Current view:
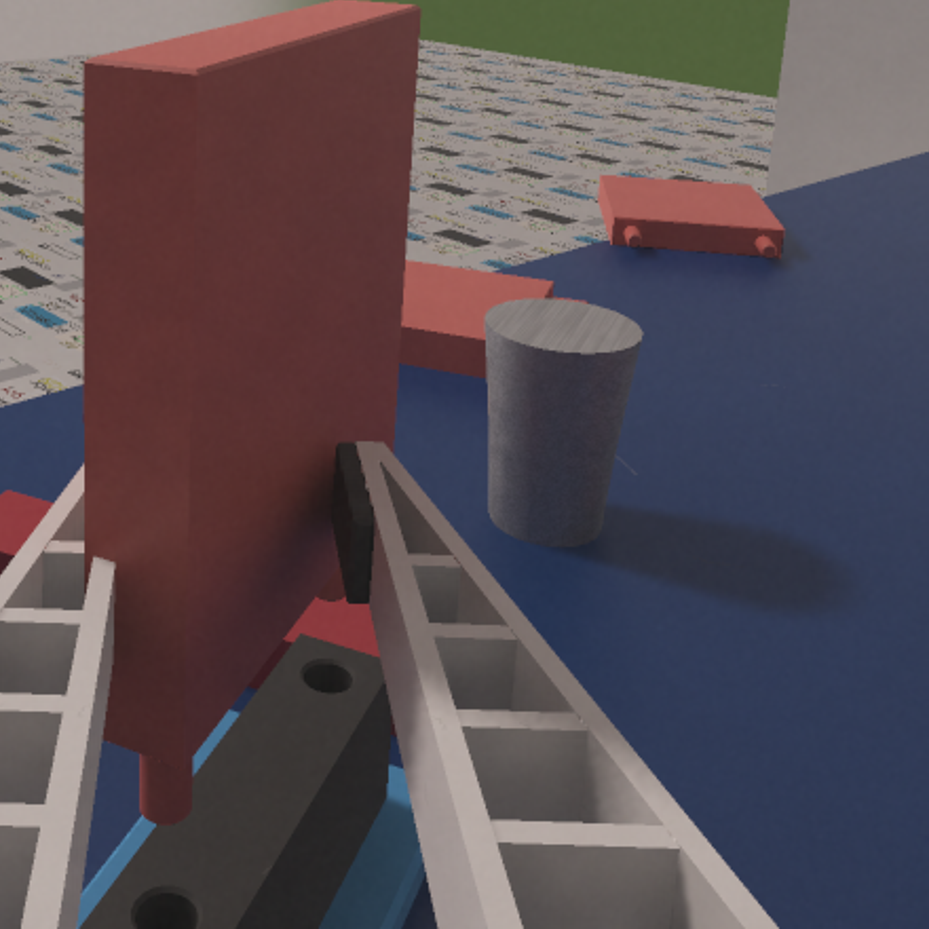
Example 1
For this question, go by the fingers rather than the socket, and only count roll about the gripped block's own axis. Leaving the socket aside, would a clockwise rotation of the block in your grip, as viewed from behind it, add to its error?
Yes
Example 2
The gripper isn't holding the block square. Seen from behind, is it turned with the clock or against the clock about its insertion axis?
It's turned with the clock.
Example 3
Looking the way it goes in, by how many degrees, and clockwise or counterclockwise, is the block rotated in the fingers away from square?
It's rotated 27° clockwise away from square.
